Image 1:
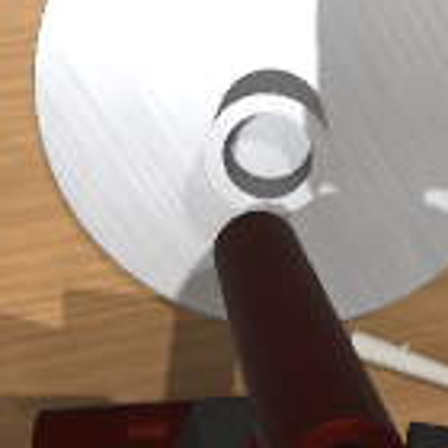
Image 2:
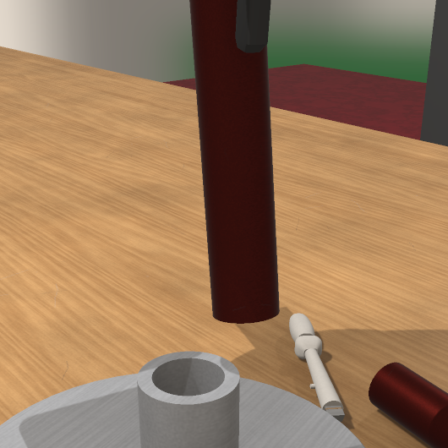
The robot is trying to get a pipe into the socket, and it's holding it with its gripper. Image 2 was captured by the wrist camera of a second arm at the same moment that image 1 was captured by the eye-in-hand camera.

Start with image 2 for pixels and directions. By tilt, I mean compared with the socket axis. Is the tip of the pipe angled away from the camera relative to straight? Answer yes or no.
no
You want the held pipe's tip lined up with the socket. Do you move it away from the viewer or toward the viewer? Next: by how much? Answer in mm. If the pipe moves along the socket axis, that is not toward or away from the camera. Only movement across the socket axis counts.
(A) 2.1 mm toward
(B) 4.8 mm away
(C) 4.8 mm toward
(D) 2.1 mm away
C
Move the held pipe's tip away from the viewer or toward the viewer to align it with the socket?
toward
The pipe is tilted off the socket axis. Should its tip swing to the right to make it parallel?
no
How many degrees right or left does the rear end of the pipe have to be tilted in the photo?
4° right.
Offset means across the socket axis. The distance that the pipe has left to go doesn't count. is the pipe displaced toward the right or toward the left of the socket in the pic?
toward the right
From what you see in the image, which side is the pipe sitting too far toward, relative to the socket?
The right
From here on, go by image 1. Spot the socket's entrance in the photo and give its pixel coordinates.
(267, 156)
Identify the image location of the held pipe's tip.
(256, 251)
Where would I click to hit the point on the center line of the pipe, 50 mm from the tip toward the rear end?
(305, 381)
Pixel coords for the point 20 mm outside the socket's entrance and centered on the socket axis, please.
(264, 184)
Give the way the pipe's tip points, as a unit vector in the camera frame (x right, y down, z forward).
[-0.25, -0.28, 0.93]
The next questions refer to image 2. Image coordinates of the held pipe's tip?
(246, 312)
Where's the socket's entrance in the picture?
(188, 376)
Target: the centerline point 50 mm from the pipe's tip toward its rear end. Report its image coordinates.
(232, 89)
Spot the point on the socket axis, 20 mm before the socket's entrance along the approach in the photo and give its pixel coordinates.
(186, 299)
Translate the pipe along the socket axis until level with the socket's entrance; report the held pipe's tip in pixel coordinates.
(245, 365)
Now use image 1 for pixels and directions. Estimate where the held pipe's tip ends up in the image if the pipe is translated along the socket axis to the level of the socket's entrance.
(259, 226)
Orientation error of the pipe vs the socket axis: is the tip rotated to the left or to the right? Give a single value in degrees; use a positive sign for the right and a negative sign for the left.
-9
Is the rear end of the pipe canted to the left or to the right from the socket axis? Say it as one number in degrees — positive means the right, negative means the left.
9
